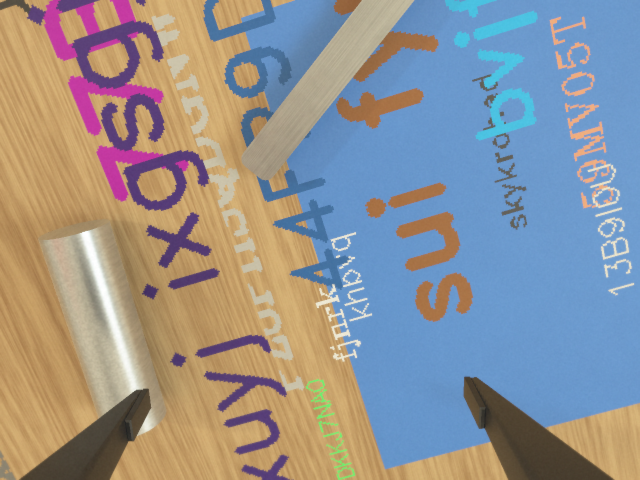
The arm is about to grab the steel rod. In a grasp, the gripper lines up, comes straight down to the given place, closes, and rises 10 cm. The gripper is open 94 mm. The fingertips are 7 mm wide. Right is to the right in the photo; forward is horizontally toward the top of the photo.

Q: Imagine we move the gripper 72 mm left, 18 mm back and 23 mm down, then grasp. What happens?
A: The fingers miss it, and close on air.

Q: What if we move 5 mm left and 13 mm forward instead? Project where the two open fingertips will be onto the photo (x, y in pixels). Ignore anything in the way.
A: (131, 357) and (450, 345)

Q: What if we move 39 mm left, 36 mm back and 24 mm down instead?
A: (67, 449) and (329, 440)

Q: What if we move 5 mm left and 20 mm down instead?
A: (153, 364) and (433, 354)

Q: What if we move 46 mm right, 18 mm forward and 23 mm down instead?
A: (306, 310) and (589, 299)

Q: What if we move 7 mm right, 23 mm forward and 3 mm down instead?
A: (172, 320) and (490, 308)

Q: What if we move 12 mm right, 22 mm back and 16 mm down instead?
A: (205, 430) and (483, 420)
